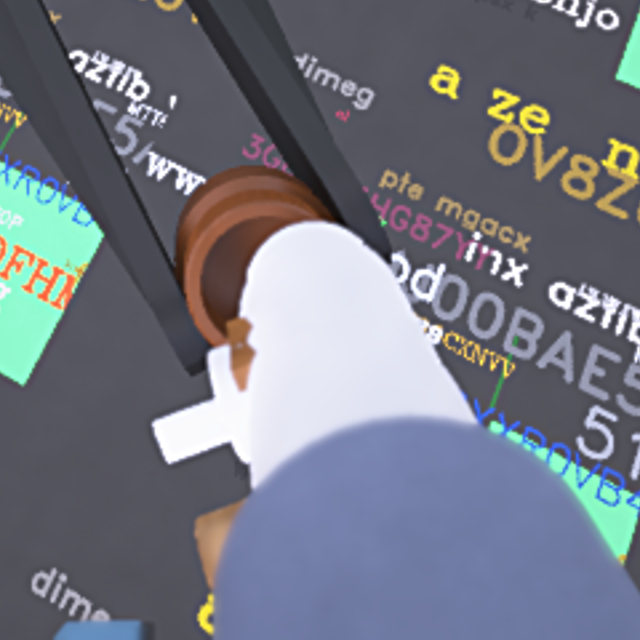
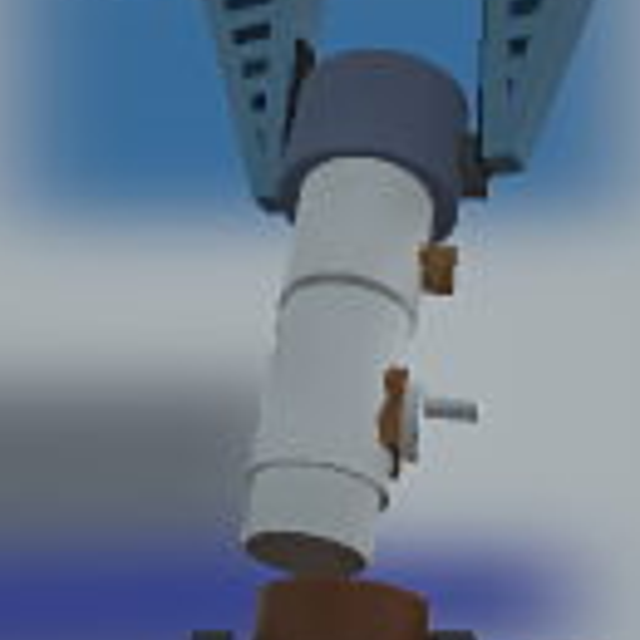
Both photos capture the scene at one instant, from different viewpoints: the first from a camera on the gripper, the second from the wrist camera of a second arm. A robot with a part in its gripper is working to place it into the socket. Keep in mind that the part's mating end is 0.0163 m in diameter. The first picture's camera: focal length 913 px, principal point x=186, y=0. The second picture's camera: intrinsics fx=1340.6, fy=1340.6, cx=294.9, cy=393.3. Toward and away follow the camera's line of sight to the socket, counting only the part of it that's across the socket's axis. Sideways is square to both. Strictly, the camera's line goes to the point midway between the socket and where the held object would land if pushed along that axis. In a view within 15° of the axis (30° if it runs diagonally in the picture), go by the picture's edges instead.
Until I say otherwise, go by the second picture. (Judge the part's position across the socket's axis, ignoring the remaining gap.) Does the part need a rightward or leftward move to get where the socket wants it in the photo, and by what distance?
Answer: Rightward, 5 mm

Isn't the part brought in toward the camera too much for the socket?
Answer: No

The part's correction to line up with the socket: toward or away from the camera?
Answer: Toward

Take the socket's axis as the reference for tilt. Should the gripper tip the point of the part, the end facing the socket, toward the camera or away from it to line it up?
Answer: Away from it

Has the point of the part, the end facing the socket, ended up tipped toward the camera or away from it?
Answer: Toward the camera

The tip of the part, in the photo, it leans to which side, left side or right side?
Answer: left

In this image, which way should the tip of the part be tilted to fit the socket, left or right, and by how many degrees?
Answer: Right, 4.5 degrees

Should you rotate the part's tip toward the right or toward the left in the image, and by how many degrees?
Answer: Toward the right, 4.5°
